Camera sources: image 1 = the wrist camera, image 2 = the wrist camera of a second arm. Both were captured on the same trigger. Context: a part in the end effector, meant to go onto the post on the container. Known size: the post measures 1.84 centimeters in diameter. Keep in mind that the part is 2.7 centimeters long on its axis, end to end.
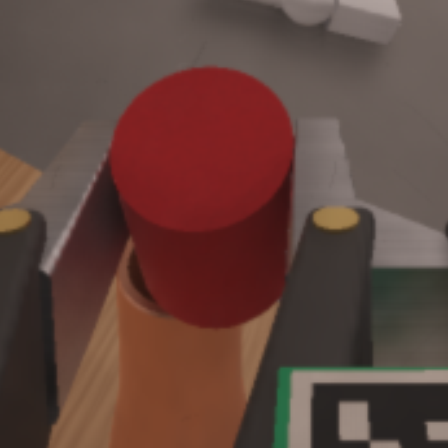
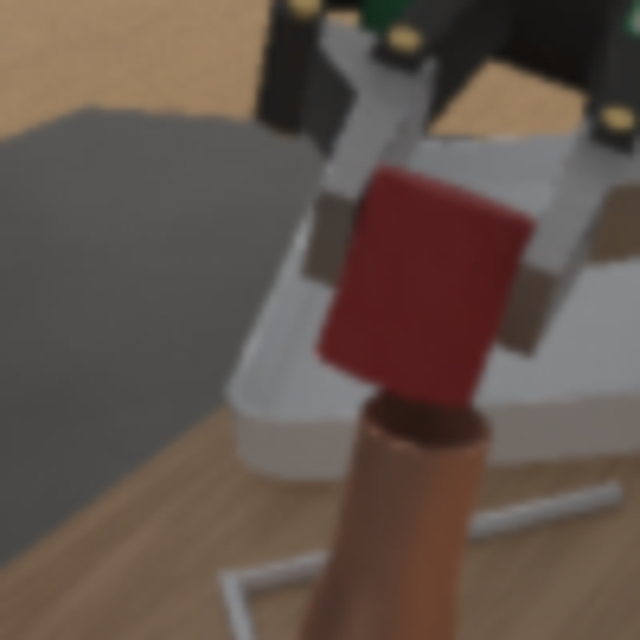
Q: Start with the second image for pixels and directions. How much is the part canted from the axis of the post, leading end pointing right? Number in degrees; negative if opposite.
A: -6.6
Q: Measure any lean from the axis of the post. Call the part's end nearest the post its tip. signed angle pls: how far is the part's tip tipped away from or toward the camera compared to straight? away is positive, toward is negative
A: -16.5°
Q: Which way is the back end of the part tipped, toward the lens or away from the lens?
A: Away from the lens
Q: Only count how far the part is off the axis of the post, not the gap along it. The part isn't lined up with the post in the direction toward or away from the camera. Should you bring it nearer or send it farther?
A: Nearer
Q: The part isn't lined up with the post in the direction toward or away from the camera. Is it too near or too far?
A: Too far
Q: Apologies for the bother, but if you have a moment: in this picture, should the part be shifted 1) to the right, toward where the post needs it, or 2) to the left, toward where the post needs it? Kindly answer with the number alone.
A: 1
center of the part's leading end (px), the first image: [220, 247]
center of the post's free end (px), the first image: [180, 263]
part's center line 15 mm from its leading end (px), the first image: [211, 192]
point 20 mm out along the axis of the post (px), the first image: [179, 154]
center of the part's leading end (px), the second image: [394, 377]
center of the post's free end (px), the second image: [427, 418]
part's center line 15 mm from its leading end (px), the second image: [429, 275]
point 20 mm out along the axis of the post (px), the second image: [456, 289]
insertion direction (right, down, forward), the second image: [-0.27, 0.87, 0.42]
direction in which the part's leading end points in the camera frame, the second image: [-0.35, 0.93, 0.12]
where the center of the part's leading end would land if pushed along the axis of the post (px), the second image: [388, 404]
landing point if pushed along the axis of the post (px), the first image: [220, 269]
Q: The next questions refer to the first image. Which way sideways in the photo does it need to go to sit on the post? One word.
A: left
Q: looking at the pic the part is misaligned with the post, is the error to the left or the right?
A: to the right
